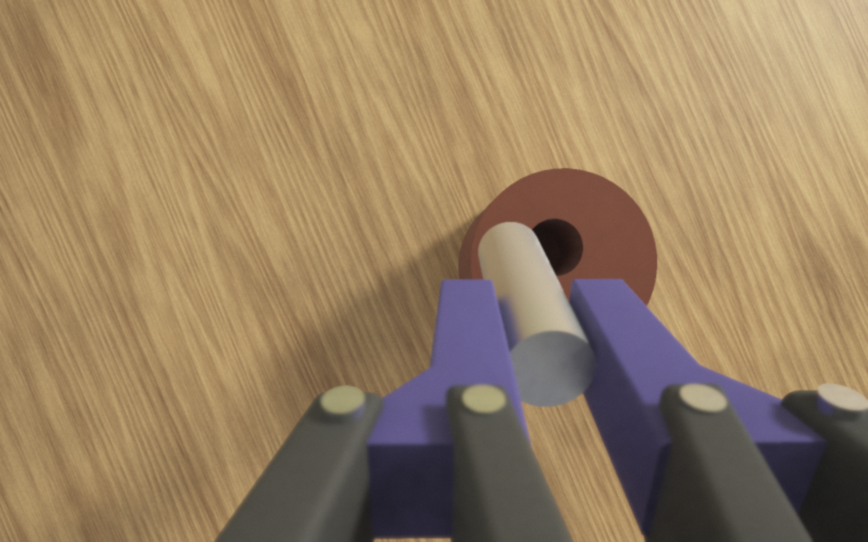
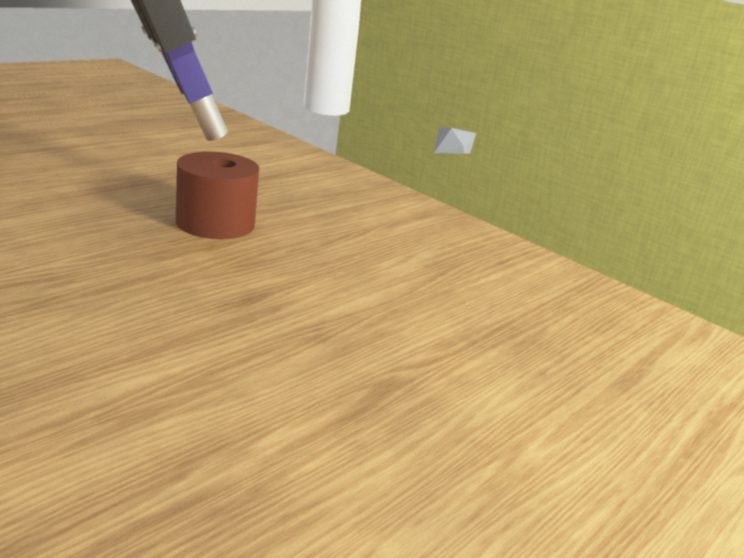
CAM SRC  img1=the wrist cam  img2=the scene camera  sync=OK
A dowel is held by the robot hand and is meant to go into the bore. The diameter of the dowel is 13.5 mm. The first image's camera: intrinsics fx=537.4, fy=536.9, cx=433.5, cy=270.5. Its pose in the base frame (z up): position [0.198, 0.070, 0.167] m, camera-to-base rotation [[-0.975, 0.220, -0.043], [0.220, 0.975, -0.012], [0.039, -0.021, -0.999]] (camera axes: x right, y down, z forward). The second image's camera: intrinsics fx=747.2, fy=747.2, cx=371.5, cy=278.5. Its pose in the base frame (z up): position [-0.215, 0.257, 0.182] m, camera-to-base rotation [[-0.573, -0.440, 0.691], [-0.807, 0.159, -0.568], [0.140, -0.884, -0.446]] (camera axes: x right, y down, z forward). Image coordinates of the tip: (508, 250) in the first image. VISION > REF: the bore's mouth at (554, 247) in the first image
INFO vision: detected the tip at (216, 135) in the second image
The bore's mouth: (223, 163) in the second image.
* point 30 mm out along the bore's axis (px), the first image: (596, 237)
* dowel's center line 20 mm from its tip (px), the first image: (522, 292)
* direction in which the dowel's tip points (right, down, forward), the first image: [-0.01, -0.42, 0.91]
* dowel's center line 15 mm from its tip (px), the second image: (206, 111)
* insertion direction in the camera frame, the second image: [-0.14, 0.88, 0.45]
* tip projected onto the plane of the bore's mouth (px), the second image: (215, 155)
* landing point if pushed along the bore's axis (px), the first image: (499, 253)

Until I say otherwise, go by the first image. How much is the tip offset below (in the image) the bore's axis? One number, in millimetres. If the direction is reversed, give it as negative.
+2

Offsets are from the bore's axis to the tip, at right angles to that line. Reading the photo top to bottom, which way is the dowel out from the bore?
Toward the bottom

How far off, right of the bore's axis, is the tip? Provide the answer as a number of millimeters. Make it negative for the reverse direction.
-14

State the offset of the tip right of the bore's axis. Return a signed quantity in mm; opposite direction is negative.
-14

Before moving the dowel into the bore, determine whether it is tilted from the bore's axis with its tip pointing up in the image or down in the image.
up

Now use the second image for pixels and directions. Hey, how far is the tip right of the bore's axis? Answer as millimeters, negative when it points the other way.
-5
